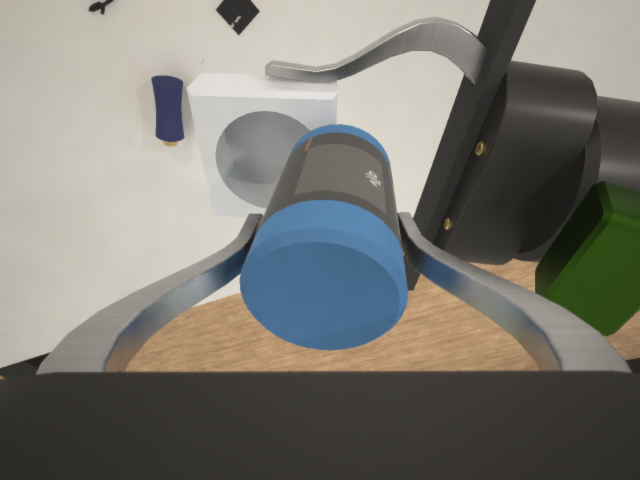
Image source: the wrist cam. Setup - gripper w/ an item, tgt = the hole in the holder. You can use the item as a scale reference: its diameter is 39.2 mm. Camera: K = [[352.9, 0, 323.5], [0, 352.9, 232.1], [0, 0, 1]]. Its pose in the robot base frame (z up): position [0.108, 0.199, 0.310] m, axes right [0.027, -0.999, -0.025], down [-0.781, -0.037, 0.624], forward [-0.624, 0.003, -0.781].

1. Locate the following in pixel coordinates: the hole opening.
x=270, y=164

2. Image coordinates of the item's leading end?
x=338, y=173

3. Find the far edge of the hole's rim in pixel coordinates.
x=268, y=208

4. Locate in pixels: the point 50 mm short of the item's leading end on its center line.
x=327, y=258

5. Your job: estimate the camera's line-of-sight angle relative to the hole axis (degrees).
29°

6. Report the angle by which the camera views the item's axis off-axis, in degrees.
27°

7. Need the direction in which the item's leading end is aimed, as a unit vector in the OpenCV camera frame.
[0.09, -0.59, 0.81]

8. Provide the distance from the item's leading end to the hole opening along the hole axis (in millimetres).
2.3 mm

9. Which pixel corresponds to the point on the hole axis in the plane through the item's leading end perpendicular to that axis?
x=269, y=167

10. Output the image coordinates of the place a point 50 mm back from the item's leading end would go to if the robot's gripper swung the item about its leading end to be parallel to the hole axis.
x=343, y=265

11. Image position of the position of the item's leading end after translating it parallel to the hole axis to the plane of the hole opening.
x=338, y=170

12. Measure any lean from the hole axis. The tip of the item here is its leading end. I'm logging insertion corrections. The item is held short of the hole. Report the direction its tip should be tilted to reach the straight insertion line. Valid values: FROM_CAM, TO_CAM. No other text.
TO_CAM

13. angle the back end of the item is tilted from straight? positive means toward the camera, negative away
+2°

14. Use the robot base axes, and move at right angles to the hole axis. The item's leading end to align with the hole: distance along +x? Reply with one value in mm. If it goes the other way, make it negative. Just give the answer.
1.7

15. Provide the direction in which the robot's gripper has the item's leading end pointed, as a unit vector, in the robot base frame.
[-0.04, -0.07, -1.00]

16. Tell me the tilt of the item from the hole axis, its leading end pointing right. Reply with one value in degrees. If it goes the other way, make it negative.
5

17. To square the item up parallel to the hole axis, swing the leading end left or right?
left

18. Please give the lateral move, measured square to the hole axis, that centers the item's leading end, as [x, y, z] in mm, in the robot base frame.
[1.7, 25.9, 0.5]

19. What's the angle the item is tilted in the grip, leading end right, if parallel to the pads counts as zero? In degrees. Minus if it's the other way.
5
